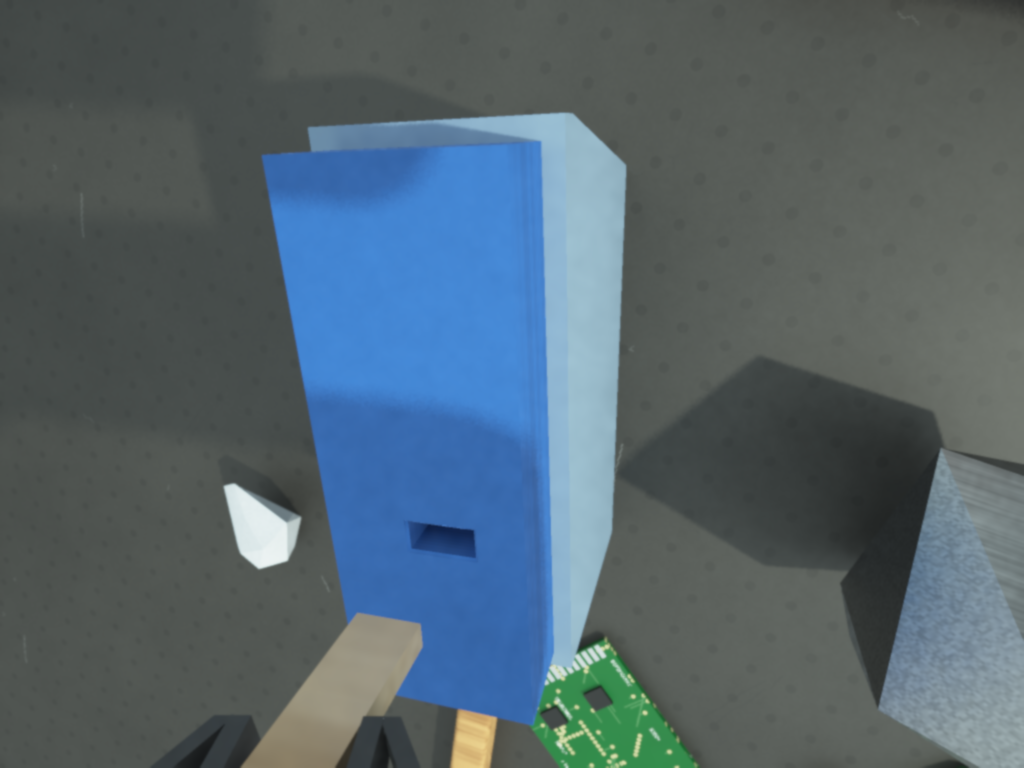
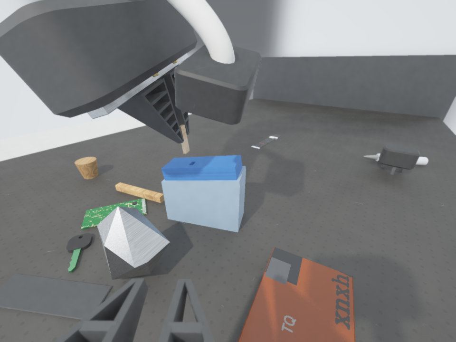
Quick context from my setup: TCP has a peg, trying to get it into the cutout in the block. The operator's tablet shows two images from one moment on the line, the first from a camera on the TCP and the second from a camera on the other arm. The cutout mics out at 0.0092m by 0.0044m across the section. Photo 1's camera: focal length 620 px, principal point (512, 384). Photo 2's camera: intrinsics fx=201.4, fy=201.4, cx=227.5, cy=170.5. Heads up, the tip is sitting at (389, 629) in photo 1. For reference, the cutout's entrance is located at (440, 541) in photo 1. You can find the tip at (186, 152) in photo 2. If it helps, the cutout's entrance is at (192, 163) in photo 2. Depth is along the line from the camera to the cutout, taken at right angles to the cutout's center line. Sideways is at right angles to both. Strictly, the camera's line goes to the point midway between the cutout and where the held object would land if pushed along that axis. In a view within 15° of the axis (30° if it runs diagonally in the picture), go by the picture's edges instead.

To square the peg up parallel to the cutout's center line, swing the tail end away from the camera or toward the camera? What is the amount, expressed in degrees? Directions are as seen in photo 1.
away, 3 deg

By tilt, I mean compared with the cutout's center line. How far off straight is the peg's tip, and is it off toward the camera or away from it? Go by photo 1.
3°, away from the camera

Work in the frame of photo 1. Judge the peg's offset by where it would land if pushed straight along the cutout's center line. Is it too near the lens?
No

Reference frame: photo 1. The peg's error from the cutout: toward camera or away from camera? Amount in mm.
Away from camera, 4.9 mm.
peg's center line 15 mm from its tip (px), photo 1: (319, 737)
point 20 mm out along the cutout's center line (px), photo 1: (365, 659)
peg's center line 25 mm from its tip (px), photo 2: (181, 127)
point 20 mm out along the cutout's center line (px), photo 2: (187, 144)
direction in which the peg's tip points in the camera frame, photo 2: [0.10, 0.89, 0.45]
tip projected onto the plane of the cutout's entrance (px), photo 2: (189, 162)
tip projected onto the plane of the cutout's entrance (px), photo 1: (428, 567)
